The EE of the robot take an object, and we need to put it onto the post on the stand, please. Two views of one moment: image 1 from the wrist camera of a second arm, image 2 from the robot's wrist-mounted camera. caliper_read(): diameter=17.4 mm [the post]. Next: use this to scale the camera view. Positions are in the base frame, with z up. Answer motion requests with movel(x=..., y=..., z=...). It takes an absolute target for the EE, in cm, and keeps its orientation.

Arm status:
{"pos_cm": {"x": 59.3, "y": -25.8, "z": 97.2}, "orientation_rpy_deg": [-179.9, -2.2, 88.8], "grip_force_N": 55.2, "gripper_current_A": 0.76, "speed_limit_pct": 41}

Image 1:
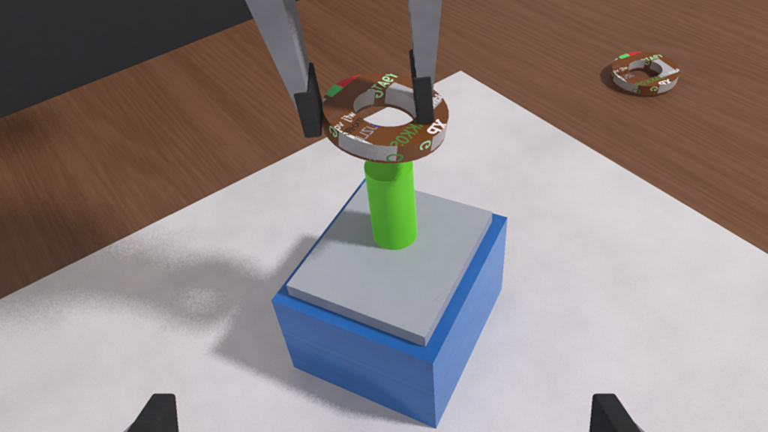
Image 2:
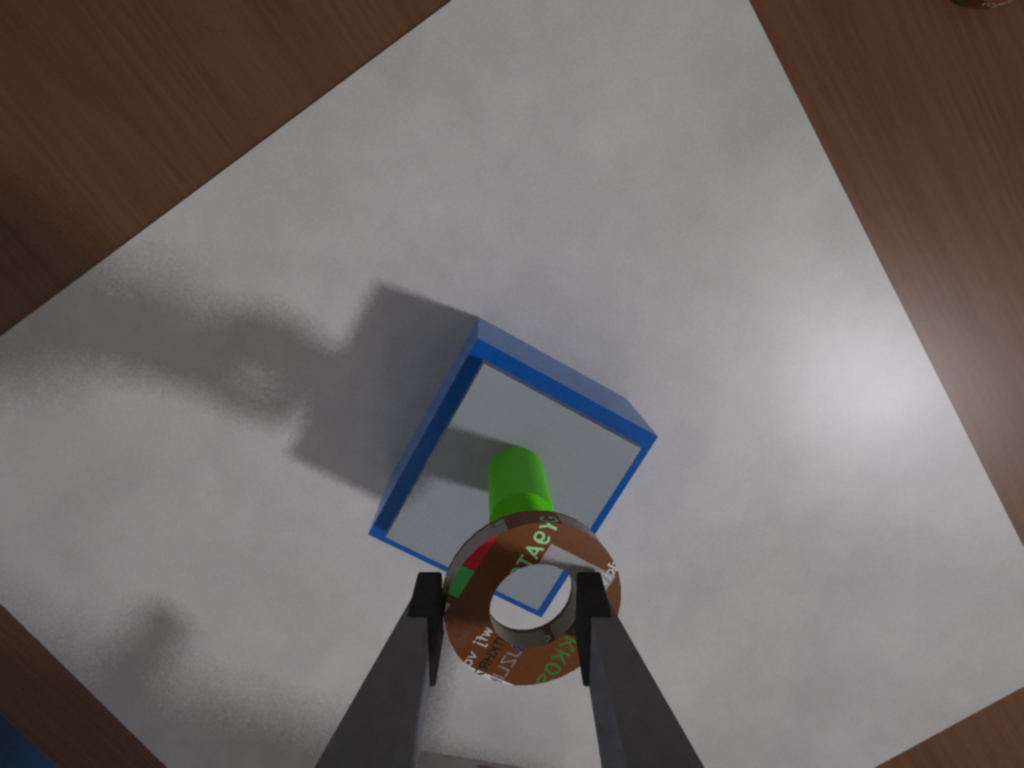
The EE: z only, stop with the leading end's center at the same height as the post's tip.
movel(x=59.3, y=-25.8, z=95.0)
